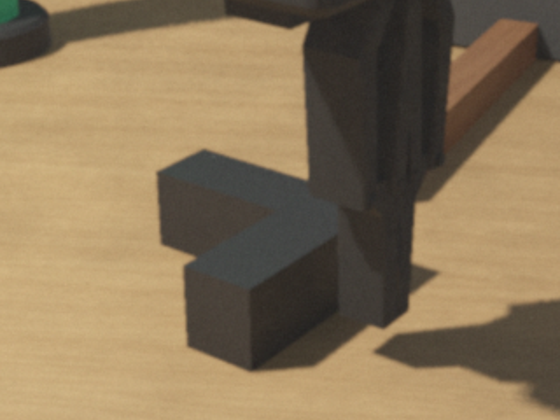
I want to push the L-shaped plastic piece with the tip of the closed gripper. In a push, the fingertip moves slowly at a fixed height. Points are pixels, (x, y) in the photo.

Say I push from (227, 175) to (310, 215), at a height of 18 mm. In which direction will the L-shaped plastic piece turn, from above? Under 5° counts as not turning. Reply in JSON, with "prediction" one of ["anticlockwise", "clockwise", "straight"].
{"prediction": "straight"}
